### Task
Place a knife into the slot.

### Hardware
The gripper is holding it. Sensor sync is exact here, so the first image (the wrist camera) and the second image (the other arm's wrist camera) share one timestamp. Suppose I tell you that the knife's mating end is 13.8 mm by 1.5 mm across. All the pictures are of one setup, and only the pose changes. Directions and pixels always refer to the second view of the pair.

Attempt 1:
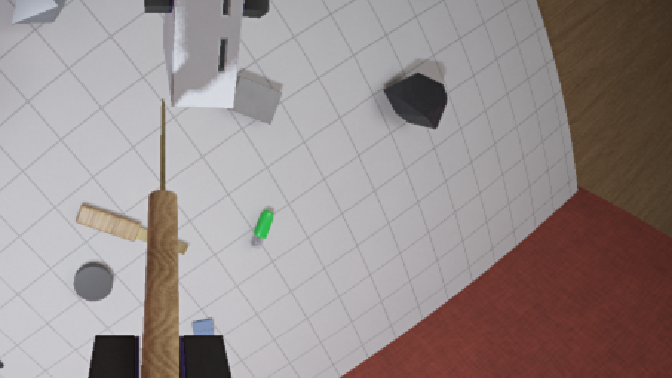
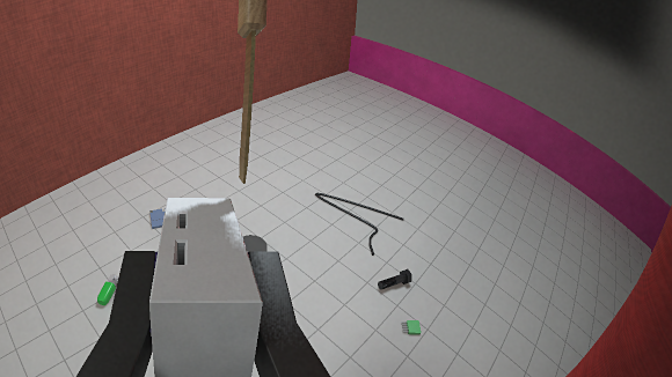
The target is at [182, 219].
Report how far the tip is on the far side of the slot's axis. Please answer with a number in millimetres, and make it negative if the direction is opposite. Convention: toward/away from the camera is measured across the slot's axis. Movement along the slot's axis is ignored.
25
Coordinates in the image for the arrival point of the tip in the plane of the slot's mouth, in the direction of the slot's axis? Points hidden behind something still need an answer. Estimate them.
[240, 199]
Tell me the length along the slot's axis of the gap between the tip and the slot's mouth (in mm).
8

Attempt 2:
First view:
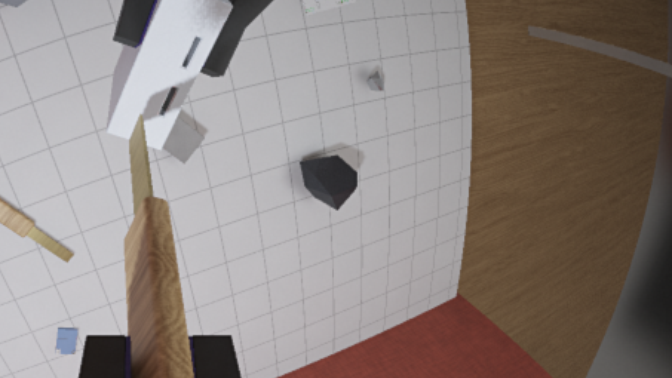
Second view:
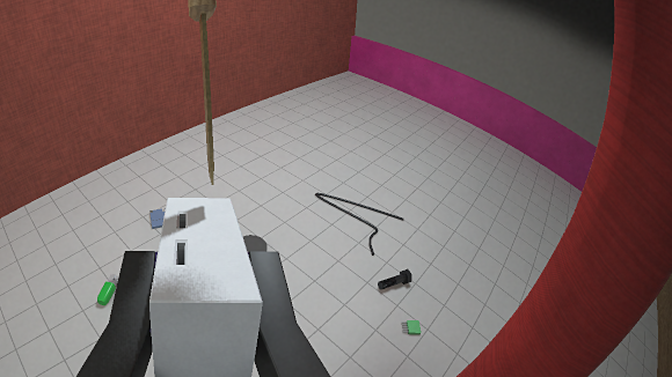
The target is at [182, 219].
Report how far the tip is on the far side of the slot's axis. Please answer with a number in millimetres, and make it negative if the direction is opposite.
11
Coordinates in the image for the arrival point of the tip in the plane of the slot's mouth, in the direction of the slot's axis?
[210, 208]
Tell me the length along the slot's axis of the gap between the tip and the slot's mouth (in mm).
11

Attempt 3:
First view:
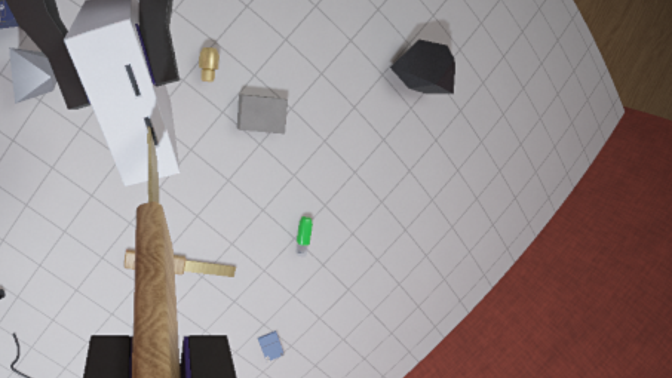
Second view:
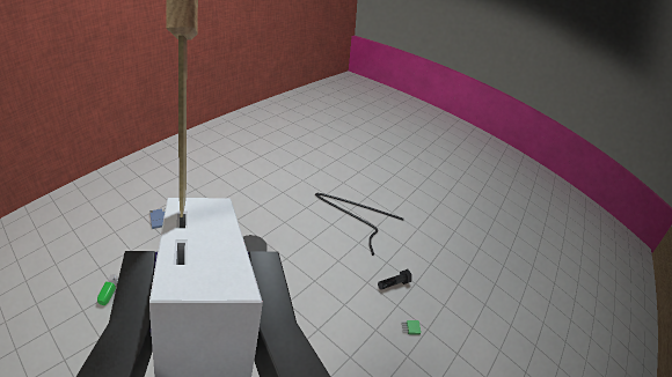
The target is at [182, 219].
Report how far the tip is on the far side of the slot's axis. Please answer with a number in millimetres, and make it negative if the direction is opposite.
2
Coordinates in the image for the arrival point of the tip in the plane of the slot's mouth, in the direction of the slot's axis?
[183, 216]
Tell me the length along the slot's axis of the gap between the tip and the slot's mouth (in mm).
2

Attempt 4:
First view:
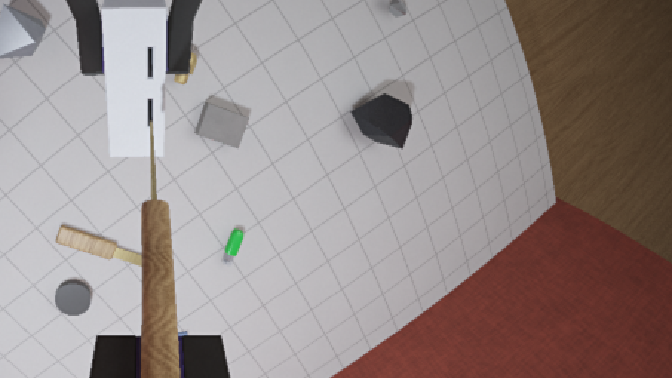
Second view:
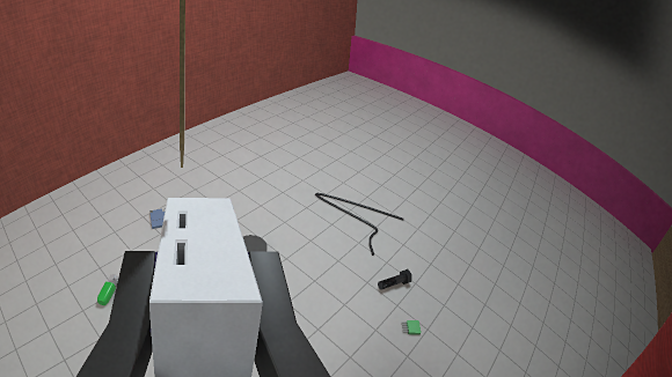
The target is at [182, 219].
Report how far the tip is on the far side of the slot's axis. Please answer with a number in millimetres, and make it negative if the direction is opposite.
0
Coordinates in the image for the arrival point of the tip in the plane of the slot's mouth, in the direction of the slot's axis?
[182, 219]
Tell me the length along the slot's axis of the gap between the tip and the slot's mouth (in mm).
21
